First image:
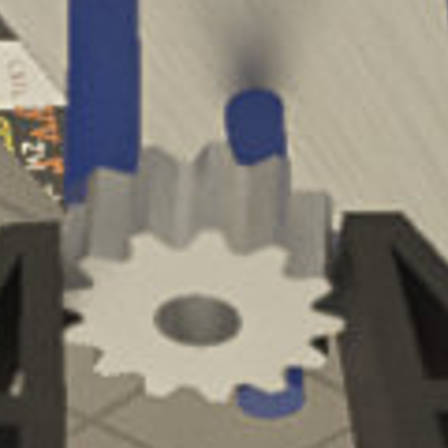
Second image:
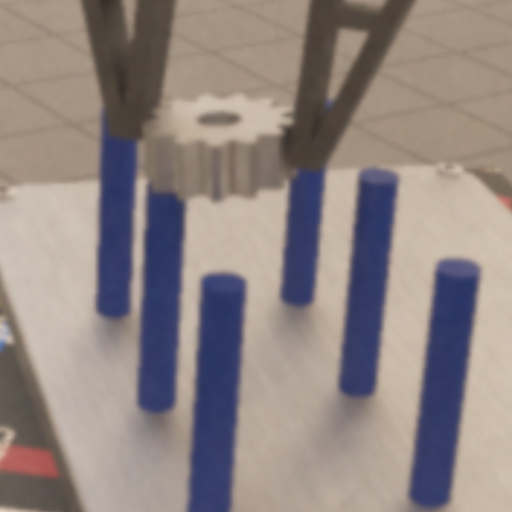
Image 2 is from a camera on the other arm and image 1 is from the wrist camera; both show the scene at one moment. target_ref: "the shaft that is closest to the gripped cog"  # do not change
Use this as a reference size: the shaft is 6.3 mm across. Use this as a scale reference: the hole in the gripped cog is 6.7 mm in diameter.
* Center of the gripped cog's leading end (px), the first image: (204, 234)
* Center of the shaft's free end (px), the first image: (102, 199)
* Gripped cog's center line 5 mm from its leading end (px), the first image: (200, 285)
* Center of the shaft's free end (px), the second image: (166, 186)
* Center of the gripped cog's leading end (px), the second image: (220, 174)
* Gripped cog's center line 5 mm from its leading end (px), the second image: (219, 141)
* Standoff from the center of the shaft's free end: 3.1 mm
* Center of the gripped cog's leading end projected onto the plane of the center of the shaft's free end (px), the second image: (219, 194)
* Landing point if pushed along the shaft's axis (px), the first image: (203, 202)
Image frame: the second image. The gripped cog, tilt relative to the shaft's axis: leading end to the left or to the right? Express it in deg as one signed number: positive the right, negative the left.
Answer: 5
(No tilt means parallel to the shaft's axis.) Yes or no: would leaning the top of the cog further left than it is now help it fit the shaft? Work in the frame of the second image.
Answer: no
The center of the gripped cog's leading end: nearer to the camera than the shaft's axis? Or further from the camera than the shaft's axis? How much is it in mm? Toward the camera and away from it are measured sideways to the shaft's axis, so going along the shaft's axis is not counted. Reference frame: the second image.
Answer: Nearer, 2.2 mm
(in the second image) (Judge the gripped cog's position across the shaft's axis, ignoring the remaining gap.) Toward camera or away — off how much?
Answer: 2.2 mm toward the camera.
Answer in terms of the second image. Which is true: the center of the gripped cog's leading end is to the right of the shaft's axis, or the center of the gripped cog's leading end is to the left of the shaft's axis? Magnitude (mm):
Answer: Right, 7.6 mm
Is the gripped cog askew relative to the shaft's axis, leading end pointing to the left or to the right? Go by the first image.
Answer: Right
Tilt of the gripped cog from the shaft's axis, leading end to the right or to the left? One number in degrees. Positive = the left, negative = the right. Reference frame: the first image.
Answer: -5
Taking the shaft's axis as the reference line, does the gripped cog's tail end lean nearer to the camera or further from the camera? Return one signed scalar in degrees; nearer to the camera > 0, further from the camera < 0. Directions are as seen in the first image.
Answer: 0
